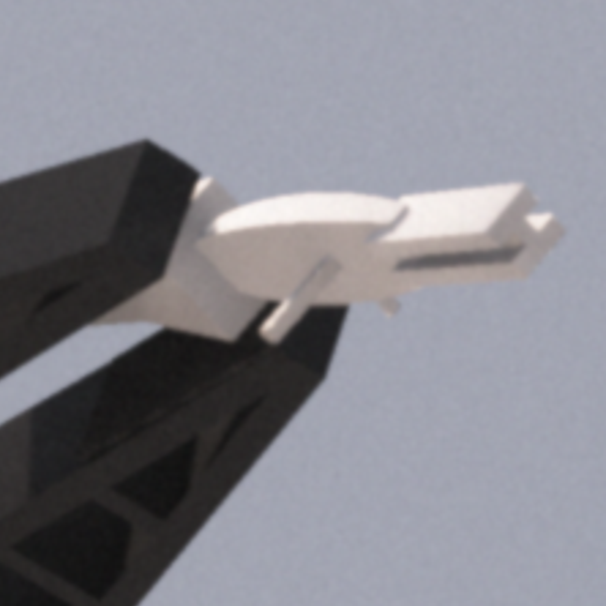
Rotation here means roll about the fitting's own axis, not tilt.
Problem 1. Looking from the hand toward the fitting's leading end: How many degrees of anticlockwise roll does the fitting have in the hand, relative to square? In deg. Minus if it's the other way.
14
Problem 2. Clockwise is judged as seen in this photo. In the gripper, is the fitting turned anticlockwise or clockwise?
clockwise
